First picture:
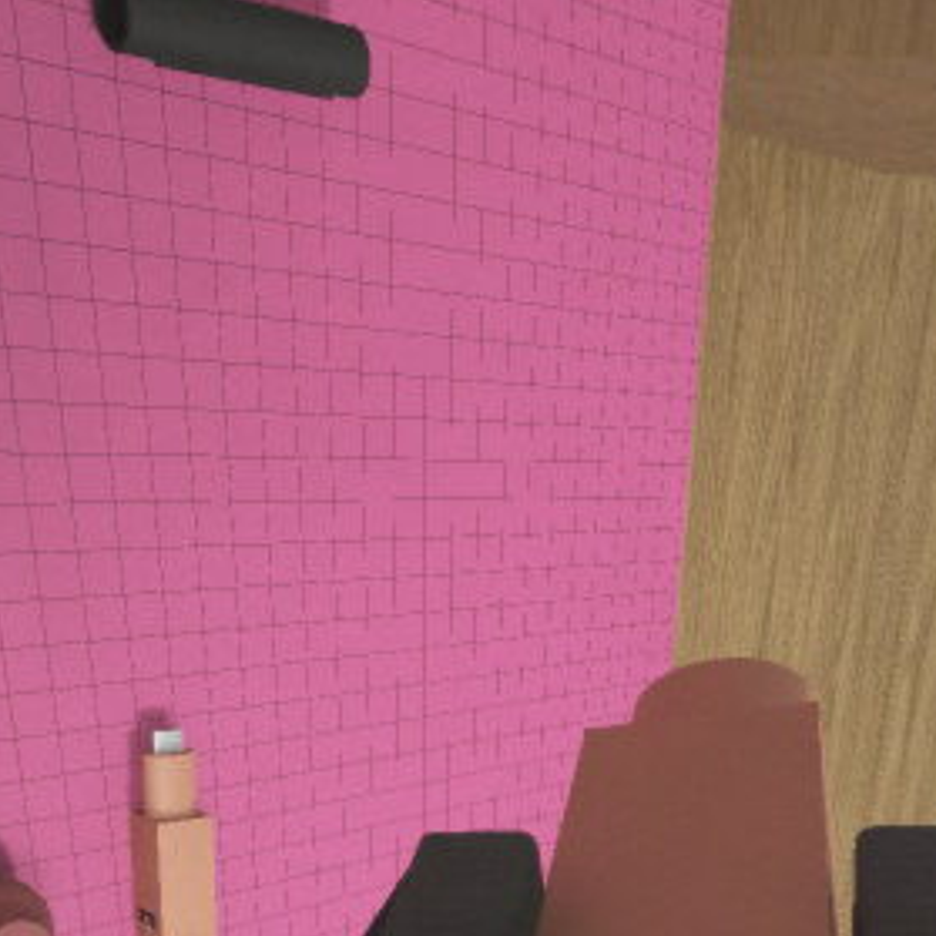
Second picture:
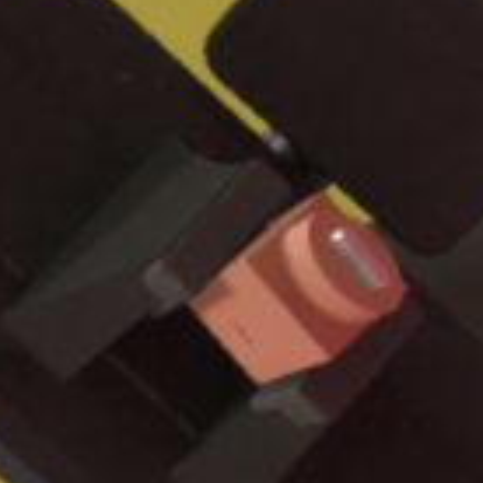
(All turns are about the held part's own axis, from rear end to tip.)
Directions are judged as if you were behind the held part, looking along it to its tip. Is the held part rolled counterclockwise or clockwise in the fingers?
Counterclockwise
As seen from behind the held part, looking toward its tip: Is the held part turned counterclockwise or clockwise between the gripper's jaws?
Counterclockwise
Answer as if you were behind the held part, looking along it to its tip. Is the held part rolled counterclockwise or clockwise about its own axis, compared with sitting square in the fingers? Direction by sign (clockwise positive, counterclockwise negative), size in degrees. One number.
-6.3
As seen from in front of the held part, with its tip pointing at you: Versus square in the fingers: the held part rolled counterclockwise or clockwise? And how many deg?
Clockwise, 6.3°
